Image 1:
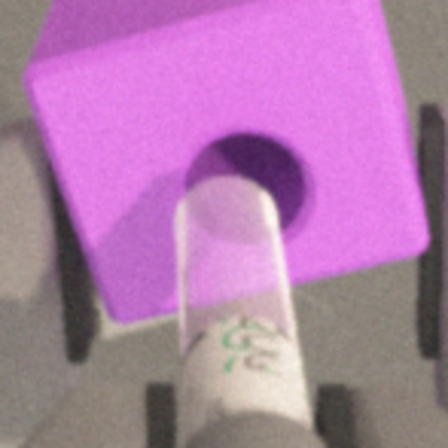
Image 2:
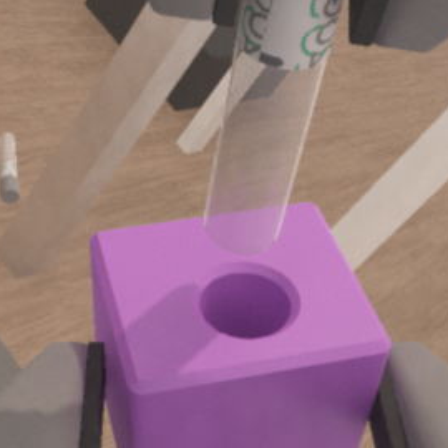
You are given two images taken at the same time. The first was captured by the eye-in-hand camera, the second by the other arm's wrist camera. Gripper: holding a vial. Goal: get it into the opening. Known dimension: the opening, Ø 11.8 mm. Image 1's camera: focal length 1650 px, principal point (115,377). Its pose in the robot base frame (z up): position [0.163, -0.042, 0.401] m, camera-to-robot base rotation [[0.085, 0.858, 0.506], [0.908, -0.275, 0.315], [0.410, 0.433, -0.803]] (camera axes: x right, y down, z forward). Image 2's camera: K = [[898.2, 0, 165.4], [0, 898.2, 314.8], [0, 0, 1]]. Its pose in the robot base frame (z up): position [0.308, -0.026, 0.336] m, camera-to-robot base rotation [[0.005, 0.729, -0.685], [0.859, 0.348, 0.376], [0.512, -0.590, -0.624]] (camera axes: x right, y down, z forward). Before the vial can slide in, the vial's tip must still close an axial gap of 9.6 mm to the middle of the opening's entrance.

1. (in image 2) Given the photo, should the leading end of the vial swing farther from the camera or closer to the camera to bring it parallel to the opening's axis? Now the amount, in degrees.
1° closer
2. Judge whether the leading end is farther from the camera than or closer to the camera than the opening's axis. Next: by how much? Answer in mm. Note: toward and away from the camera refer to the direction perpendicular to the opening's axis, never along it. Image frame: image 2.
1.9 mm farther
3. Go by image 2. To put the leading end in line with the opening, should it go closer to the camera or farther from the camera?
Closer
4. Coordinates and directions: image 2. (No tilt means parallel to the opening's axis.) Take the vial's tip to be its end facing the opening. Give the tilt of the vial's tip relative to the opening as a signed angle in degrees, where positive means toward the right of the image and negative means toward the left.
-5°
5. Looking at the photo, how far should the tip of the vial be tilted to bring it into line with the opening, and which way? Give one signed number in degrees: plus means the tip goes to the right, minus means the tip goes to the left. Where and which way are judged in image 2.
5°
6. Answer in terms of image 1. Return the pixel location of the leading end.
(225,217)
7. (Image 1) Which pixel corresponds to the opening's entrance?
(244,193)
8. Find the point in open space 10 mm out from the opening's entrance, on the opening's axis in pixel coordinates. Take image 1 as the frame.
(241,239)
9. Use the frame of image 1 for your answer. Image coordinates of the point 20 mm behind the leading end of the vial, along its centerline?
(237,330)
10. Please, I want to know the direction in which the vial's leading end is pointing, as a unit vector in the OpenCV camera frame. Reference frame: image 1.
[0.01, -0.54, 0.84]
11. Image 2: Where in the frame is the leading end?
(240,230)
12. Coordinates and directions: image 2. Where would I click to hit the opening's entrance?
(245,299)
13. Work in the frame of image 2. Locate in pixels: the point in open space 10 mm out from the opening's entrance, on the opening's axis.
(253,240)
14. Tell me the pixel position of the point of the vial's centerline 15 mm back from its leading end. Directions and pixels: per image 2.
(263,129)
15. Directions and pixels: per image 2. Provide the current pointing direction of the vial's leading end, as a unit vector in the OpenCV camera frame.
[-0.10, 0.65, 0.75]
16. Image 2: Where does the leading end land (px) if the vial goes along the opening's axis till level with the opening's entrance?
(234,287)
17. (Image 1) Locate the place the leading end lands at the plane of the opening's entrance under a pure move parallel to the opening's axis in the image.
(228,174)
